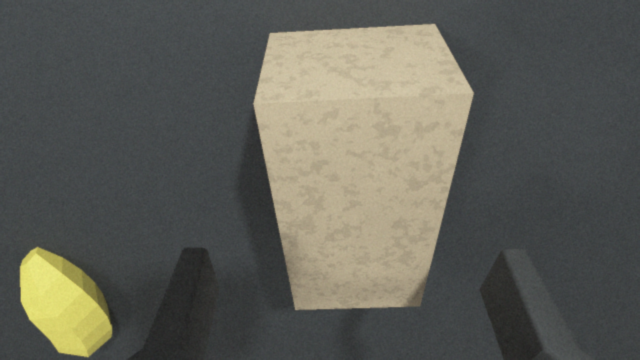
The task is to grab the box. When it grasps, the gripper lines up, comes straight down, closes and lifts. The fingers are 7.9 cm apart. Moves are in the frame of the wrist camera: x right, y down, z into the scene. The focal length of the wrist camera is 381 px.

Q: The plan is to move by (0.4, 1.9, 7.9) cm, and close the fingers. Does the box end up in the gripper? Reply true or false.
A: false

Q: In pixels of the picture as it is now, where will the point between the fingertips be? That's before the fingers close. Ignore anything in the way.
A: (347, 271)
